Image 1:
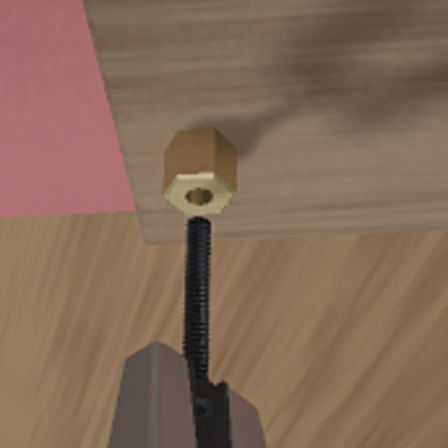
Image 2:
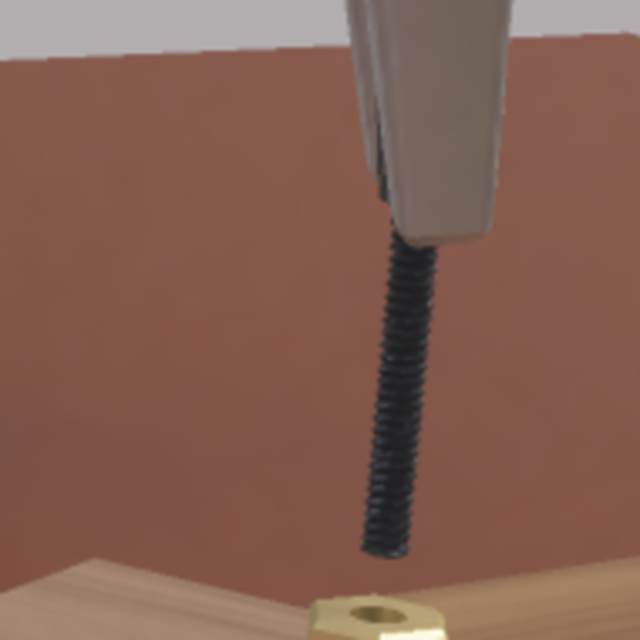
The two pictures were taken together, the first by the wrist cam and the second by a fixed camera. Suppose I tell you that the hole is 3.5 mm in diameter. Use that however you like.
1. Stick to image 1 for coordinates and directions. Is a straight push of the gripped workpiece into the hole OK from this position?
Yes. It's lined up and straight, so slide it straight in.
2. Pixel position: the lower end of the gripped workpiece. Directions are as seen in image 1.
(198, 222)
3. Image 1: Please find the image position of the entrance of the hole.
(199, 196)
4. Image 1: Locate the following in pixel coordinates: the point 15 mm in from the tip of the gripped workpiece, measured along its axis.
(196, 332)
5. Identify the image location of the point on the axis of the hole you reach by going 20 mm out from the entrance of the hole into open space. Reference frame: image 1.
(196, 340)
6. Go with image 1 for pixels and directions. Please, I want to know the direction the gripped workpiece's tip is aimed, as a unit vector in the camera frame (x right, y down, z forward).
[0.04, -0.70, 0.71]
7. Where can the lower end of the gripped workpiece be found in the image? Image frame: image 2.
(384, 552)
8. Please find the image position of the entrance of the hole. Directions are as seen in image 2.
(378, 614)
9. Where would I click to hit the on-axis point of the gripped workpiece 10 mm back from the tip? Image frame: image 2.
(400, 387)
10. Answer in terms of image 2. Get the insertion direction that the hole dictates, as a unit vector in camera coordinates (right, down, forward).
[-0.07, 0.96, 0.27]
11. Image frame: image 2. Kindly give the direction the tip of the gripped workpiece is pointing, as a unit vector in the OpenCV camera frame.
[-0.07, 0.96, 0.27]
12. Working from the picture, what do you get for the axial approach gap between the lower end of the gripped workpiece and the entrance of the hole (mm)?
4
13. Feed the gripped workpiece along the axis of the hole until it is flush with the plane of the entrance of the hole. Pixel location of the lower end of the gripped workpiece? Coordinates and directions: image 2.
(378, 614)
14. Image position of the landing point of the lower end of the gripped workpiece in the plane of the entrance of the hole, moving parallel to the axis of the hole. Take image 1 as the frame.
(199, 197)
